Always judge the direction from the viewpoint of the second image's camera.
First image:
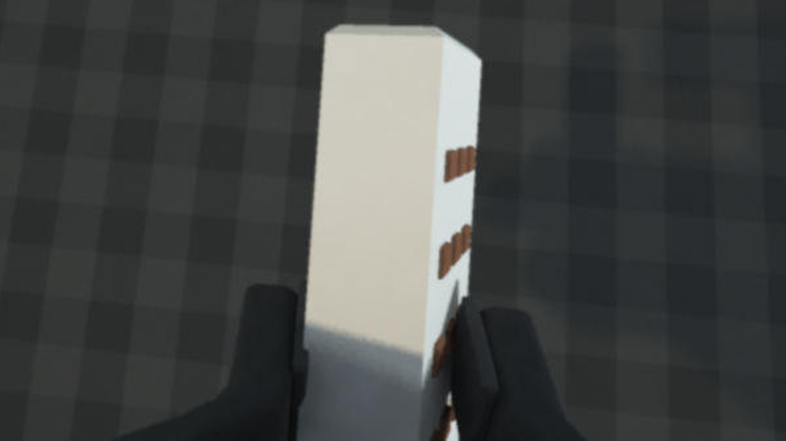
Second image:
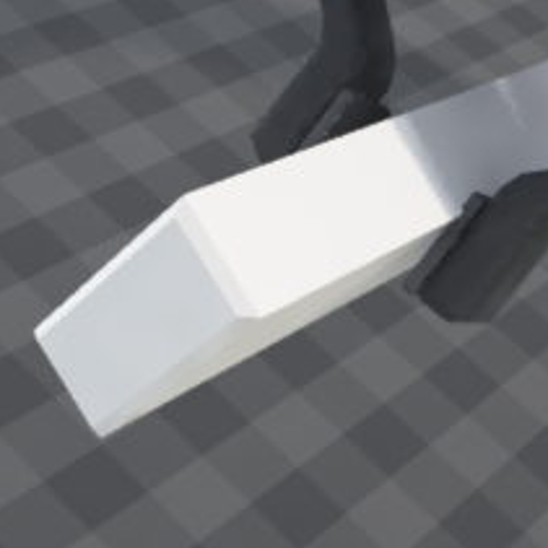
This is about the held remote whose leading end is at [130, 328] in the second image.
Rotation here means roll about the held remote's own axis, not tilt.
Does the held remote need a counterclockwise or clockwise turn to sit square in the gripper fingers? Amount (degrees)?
Counterclockwise, 21°
